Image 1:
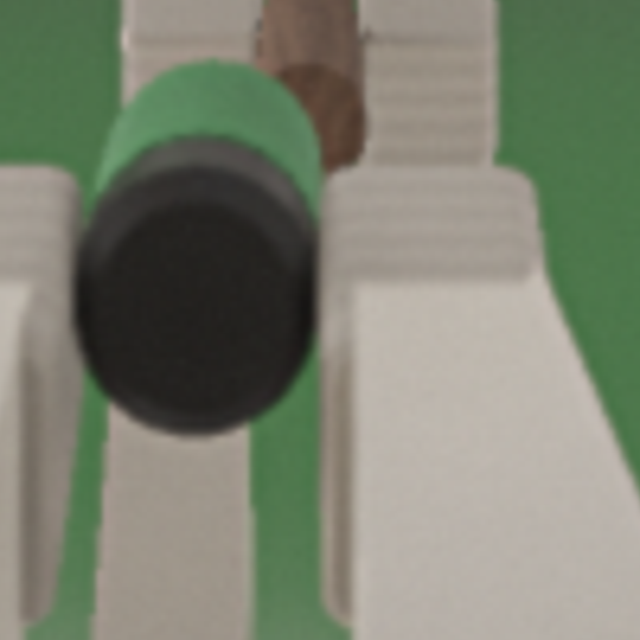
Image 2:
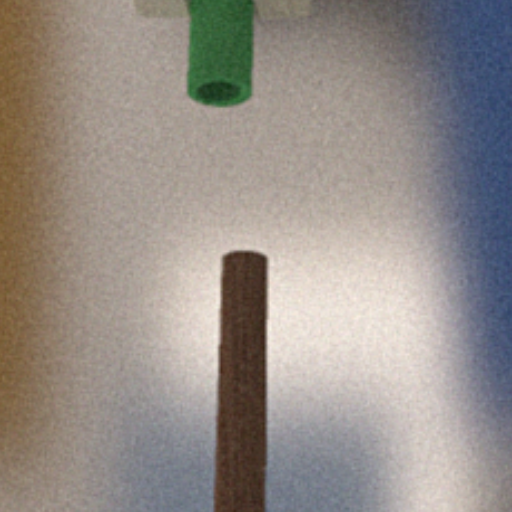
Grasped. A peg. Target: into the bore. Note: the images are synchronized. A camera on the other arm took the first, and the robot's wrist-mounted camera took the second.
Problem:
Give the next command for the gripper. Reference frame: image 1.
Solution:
Swing the peg's back end 3 deg up in the image, pivoting on its tip. Shift the peg 4.5 mm left and 3.5 mm up in the image. Then guide it straight in.
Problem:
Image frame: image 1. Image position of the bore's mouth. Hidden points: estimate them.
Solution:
x=212, y=175
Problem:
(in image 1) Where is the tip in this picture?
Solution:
x=308, y=126
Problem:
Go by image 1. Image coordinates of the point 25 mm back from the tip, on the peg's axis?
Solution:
x=309, y=68
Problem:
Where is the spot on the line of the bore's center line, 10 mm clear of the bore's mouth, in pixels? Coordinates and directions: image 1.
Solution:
x=218, y=130
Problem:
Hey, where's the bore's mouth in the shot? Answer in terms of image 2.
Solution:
x=219, y=92
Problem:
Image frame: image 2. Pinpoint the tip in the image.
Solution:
x=244, y=259
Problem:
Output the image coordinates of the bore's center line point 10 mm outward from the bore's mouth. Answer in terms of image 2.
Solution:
x=217, y=150
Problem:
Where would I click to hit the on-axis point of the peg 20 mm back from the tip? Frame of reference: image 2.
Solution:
x=241, y=401
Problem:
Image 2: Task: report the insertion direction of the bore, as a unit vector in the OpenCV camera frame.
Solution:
[0.01, -0.86, 0.52]
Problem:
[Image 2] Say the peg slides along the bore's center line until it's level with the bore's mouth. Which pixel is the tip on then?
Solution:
x=247, y=82
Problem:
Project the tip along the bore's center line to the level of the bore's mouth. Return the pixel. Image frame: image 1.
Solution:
x=306, y=252
